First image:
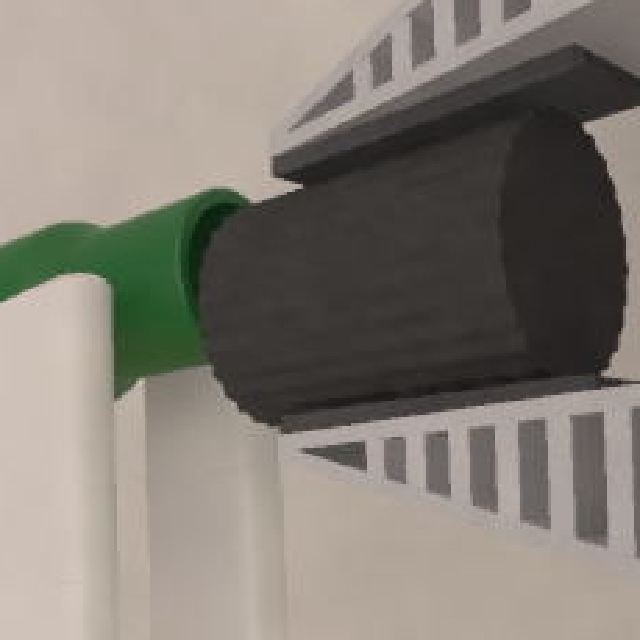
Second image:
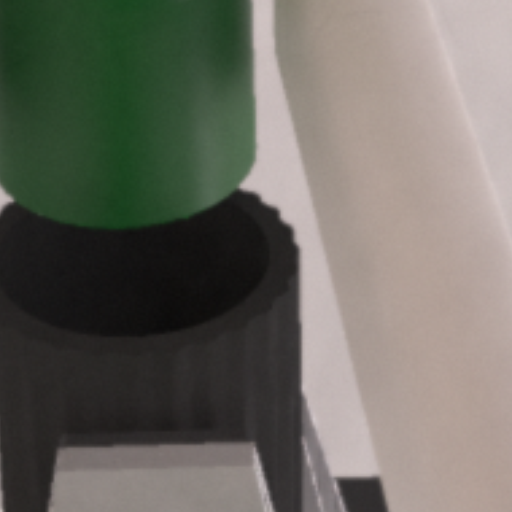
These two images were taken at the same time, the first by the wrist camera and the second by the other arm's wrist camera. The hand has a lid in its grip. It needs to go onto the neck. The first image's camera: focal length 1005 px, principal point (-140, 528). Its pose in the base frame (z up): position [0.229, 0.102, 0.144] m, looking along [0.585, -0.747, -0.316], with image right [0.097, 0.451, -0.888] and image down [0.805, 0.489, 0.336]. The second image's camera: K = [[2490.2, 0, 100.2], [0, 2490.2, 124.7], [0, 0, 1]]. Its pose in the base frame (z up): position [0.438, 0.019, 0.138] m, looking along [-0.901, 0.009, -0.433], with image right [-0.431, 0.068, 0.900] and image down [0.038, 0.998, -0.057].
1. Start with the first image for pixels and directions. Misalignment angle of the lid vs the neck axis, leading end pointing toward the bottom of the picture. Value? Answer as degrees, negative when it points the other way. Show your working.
Leading end at (269, 316)
20 mm back along its center line: (463, 272)
If it were straight, that would be at (462, 272)
The difference has a component of 1.0 px toward the bottom of the picture
At about 11.01 px/mm, that's 1.0 / 11.01 = 0.1 mm
Its tail end leans asin(0.1 / 20) = 0° that way
Answer: 0

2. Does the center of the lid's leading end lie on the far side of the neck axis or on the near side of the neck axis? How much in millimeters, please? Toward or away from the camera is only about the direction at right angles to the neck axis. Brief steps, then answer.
The first image: leading end at (269, 316), neck at (234, 272)
The second image: leading end at (132, 255), neck at (124, 157)
Let g be the gap along the axis, d the offset away from the first image's camera, and s the offset downward in the first image
s ≈ 5.6 mm
In the first image it looks 2.5 mm out along the axis: 0.82 g + 0.58 d - 0.02 s = 2.5
In the second image it looks 0.1 mm across the axis (right is positive): -0.95 d - 0.31 s = 0.1
Solving: g = 4.6 mm, d = -1.9 mm
Answer: 1.9 mm to the near side

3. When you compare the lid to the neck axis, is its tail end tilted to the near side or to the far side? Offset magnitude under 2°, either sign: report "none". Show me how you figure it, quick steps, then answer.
Leading end at (269, 316)
20 mm back along its center line: (463, 272)
If it were straight, that would be at (462, 272)
The difference has a component of 0.3 px to the far side
At about 5.57 px/mm, that's 0.3 / 5.57 = 0.1 mm
Its tail end leans asin(0.1 / 20) = 0° that way
Answer: none

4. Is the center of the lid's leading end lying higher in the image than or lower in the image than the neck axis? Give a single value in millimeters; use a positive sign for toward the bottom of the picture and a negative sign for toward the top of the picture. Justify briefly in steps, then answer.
Leading end at (269, 316), neck at (234, 272)
Gap along the axis ≈ 4.5 mm
Pushed straight on, it lands at (233, 324)
Its miss has a component of 50.8 px toward the bottom of the picture
Scale that way ≈ 9.0 px/mm
Offset = 50.8 / 9.0 = 5.6 mm
Answer: +5.6
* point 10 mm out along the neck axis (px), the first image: (316, 249)
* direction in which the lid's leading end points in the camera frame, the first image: [-0.54, 0.02, 0.84]
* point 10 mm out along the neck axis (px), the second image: (131, 271)
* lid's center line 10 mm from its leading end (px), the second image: (138, 368)
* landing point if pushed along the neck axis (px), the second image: (128, 202)
